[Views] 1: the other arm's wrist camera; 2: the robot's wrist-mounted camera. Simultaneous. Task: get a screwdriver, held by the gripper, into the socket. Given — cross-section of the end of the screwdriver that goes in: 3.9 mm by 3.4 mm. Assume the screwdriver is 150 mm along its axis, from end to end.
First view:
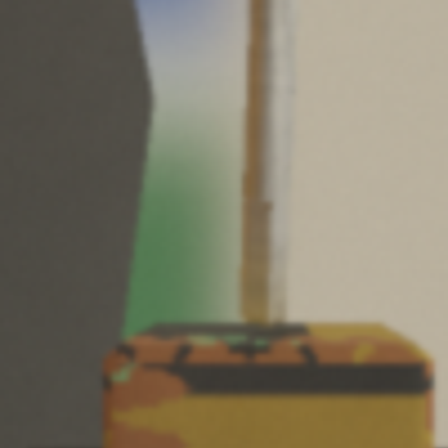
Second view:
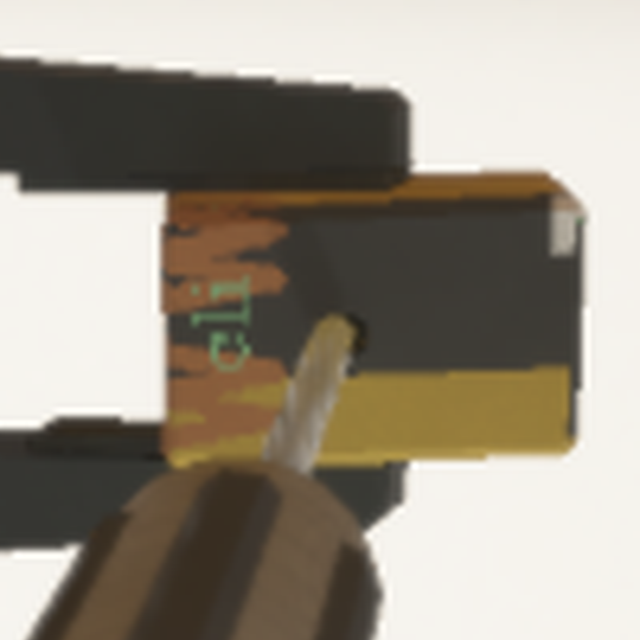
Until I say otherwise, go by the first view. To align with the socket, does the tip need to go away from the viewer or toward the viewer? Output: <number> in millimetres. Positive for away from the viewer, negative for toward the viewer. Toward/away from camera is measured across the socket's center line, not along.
1.3
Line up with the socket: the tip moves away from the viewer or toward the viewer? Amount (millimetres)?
away, 1.3 mm
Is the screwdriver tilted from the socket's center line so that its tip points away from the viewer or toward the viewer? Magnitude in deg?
away, 7°
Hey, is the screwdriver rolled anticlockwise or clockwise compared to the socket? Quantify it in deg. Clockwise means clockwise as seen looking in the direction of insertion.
Hard to tell from this view: probably between 39° clockwise and 4° clockwise. I'd look again from closer, or from another side.
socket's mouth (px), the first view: (266, 333)
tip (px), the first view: (262, 320)
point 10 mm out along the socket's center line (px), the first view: (266, 212)
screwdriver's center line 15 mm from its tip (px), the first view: (268, 137)
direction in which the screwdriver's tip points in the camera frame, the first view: [-0.04, 1.00, 0.00]
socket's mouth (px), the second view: (347, 336)
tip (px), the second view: (334, 335)
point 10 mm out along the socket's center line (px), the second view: (353, 355)
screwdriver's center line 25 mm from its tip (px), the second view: (311, 395)
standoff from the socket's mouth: 1.1 mm
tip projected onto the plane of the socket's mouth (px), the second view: (333, 333)
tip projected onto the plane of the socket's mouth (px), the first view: (262, 333)
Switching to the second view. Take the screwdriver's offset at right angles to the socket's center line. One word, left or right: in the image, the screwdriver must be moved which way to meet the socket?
right
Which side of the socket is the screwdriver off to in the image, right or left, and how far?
Left, 1.3 mm
